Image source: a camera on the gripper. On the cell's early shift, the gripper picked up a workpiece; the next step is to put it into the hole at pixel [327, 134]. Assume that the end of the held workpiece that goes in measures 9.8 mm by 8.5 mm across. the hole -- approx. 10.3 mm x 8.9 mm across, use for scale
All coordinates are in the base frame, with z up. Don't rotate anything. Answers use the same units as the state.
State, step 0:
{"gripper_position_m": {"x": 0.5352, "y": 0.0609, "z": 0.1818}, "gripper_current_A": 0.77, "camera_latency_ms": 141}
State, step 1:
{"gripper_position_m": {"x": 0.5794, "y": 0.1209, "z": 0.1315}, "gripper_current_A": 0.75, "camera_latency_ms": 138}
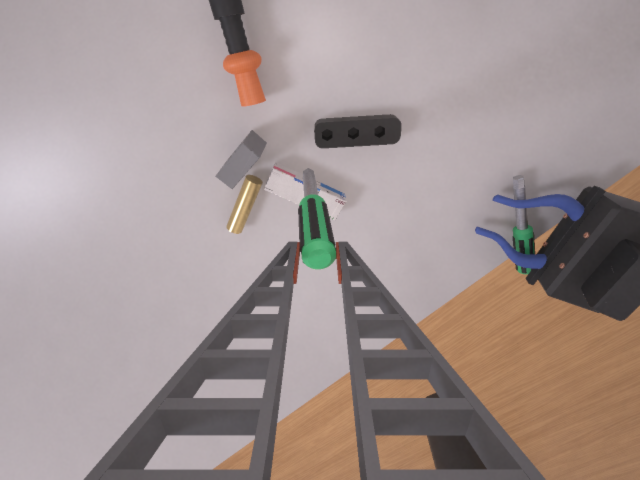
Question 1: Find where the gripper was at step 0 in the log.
{"x": 0.5352, "y": 0.0609, "z": 0.1818}
